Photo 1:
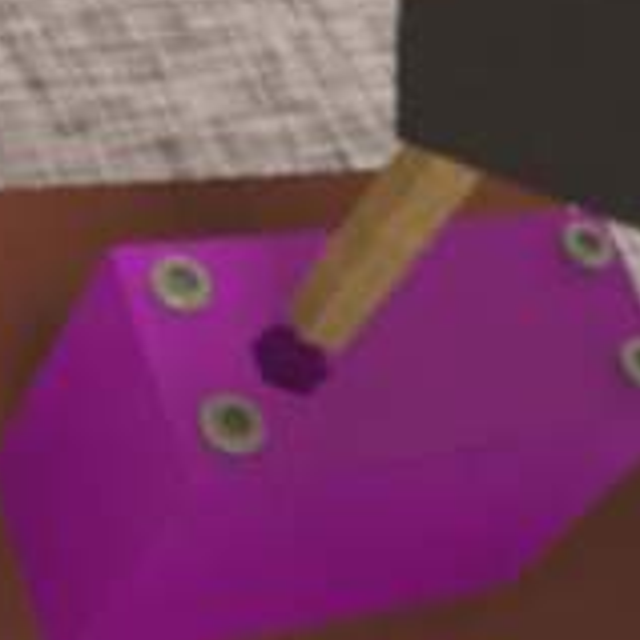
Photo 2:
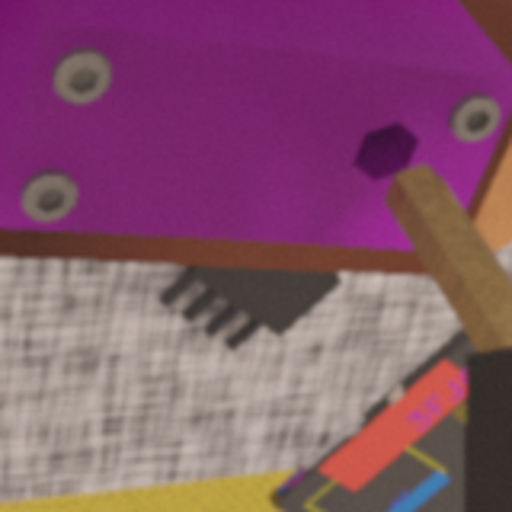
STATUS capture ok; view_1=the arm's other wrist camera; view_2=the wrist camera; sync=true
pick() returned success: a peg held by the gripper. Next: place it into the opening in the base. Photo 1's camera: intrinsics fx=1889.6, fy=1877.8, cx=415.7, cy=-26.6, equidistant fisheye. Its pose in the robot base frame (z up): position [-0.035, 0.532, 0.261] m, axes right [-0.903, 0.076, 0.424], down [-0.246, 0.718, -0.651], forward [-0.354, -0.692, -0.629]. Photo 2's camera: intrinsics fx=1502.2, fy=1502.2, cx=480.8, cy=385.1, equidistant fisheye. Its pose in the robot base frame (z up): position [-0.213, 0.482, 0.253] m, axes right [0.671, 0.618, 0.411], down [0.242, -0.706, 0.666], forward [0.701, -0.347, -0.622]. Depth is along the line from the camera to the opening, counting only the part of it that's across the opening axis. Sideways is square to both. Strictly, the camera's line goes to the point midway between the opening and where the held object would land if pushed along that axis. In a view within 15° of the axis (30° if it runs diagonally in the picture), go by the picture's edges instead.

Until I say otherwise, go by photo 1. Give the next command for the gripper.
It's lined up and straight, so guide it straight in.
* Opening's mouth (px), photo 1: (290, 359)
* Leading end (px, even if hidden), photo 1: (322, 320)
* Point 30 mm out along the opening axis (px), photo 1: (419, 187)
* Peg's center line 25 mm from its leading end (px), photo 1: (434, 170)
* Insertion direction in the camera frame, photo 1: [-0.42, 0.65, 0.63]
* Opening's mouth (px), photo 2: (386, 151)
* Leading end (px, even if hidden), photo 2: (411, 187)
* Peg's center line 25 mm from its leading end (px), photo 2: (498, 320)
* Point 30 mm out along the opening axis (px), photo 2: (486, 304)
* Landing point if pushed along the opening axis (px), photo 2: (387, 150)
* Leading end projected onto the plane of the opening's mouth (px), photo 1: (291, 361)
